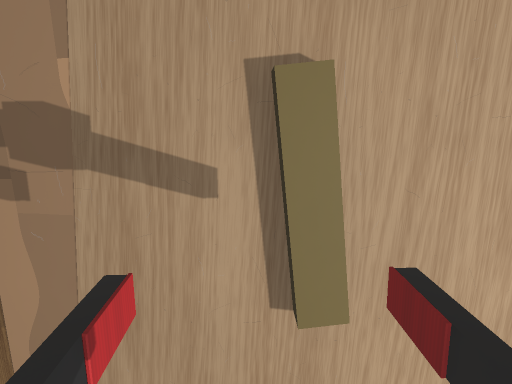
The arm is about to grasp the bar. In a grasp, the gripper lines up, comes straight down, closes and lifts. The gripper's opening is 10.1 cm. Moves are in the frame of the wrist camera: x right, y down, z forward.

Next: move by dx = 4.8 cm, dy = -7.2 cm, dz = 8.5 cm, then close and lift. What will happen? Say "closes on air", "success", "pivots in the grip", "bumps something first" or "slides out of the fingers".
success

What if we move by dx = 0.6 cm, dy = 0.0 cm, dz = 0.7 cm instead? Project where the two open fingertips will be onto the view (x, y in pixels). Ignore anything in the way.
(153, 289) and (394, 282)
